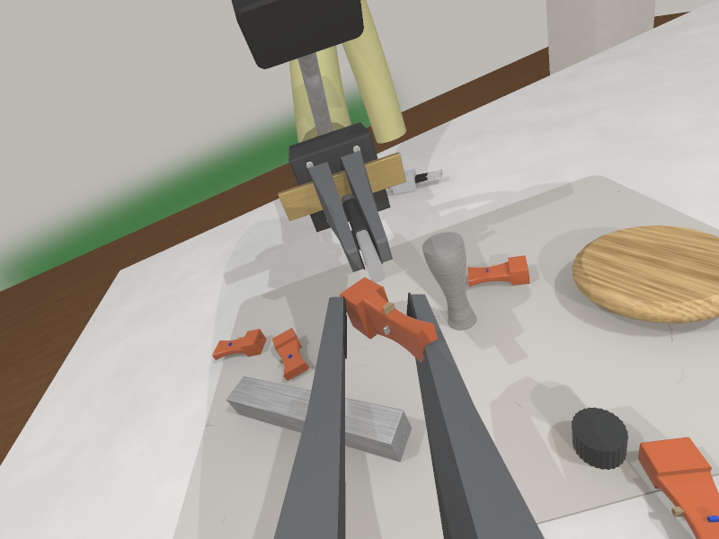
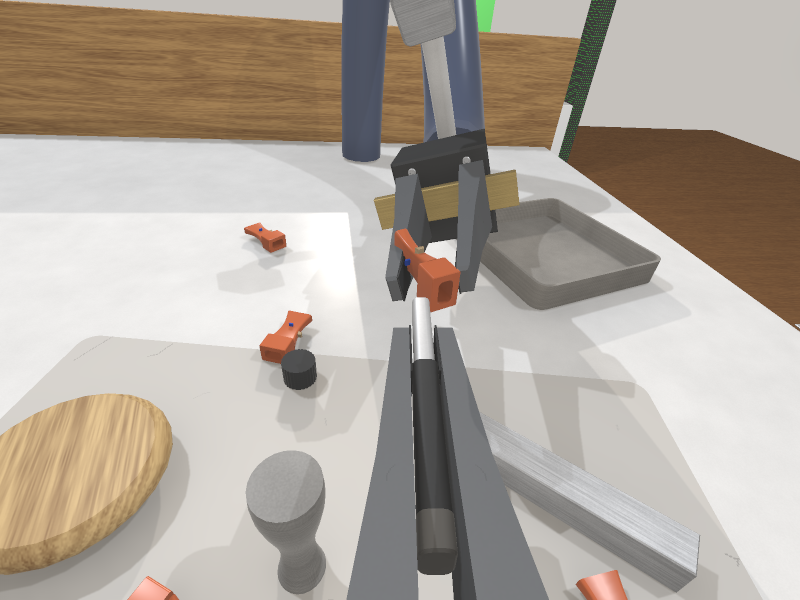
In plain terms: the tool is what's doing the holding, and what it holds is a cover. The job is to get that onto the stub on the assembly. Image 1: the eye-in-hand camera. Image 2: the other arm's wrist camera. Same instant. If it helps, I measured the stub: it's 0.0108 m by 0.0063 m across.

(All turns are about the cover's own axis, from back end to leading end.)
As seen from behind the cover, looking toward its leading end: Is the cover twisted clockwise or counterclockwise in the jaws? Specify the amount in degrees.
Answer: Counterclockwise, 20°
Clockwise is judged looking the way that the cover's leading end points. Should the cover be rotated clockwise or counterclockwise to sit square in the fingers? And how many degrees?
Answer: Clockwise, 20°
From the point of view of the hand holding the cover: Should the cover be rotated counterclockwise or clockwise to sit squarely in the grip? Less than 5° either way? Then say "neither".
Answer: Clockwise
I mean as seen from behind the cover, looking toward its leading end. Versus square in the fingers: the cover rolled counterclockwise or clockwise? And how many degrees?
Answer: Counterclockwise, 20°
